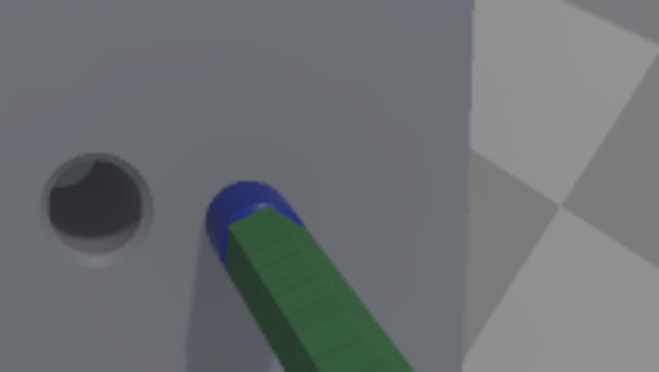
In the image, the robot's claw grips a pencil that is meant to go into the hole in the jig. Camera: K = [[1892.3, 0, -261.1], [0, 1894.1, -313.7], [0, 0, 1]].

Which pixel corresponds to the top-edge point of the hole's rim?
(96, 162)

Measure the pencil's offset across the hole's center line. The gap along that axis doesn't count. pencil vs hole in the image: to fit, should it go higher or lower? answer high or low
high

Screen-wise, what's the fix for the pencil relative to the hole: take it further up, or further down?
Take it further up on the screen.

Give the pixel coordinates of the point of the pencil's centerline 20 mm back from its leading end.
(286, 279)

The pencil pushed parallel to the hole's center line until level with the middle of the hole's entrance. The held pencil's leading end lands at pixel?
(246, 220)

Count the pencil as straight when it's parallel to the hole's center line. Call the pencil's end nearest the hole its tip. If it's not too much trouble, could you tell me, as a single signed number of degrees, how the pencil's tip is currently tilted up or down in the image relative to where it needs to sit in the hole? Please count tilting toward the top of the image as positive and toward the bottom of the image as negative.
+3°

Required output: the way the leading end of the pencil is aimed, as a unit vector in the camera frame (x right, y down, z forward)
[0.05, -0.04, 1.00]

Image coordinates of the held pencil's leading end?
(247, 220)

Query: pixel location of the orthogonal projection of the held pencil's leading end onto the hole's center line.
(97, 210)

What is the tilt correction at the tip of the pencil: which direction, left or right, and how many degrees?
Left, 2°

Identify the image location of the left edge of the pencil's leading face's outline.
(212, 220)

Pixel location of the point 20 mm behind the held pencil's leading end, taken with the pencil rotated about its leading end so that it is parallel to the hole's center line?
(292, 270)
